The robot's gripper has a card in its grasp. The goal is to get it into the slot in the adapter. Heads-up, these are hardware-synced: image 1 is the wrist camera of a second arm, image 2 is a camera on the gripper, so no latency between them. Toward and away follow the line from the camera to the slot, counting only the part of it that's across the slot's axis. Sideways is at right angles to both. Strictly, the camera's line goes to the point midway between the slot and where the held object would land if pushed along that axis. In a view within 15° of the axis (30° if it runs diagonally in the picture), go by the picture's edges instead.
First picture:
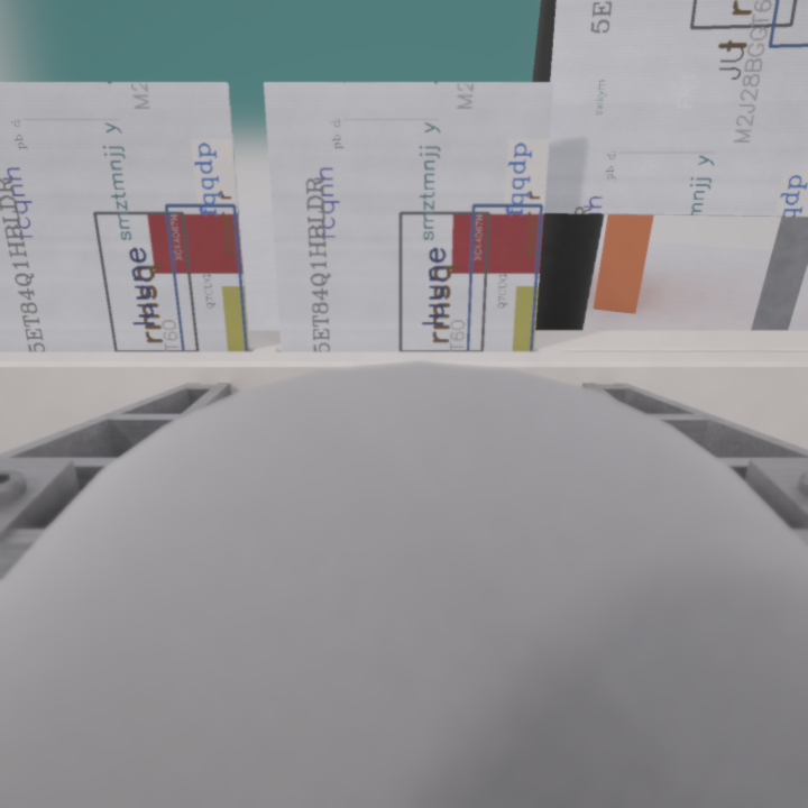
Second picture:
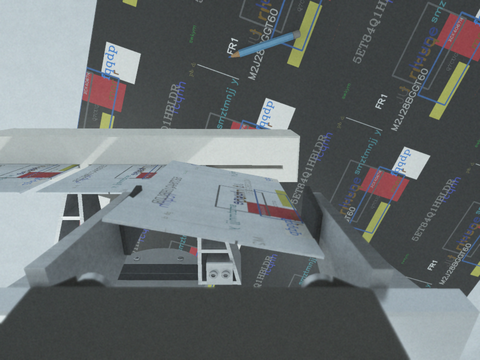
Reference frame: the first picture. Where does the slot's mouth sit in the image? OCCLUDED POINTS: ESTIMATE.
(691, 349)
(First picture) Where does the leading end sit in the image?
(674, 215)
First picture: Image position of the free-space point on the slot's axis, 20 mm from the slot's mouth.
(706, 254)
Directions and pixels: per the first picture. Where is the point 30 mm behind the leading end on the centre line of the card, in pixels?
(696, 52)
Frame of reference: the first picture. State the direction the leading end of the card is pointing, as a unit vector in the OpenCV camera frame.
[-0.01, 0.95, 0.30]
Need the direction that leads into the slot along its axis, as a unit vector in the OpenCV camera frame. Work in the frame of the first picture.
[0.00, 0.94, 0.35]
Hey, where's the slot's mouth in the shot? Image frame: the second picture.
(237, 166)
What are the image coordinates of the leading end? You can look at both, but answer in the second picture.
(225, 170)
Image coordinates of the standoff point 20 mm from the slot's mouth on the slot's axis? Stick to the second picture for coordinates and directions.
(236, 175)
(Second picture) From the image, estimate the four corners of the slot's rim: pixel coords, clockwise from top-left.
(191, 165), (282, 165), (282, 168), (191, 168)
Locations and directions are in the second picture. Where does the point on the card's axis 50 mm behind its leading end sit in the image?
(221, 197)
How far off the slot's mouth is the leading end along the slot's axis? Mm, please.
27.5 mm
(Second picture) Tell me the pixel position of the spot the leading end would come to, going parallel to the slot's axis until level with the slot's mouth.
(227, 159)
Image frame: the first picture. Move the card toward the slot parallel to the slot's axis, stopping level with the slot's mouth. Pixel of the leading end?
(656, 344)
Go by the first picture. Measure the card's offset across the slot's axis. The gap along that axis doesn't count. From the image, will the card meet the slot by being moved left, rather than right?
No
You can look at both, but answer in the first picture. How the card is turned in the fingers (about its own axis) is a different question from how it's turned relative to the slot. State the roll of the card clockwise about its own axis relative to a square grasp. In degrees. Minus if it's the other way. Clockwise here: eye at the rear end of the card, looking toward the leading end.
+10
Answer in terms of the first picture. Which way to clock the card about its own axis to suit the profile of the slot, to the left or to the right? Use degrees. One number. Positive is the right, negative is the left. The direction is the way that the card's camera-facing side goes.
+11
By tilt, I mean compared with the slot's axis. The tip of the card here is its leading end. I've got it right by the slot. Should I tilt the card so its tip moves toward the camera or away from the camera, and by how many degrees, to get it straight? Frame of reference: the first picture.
Tip away from the camera, 3°
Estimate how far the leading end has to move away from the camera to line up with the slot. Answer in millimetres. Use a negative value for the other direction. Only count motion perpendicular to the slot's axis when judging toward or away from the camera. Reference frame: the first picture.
-1.7
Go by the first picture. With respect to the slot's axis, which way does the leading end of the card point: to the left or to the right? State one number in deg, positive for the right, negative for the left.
0
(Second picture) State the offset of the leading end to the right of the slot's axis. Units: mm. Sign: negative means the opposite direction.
-5.9
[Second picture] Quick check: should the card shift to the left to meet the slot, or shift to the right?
It should shift to the right.
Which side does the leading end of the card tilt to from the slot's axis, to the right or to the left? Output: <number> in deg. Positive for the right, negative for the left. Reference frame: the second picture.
-1
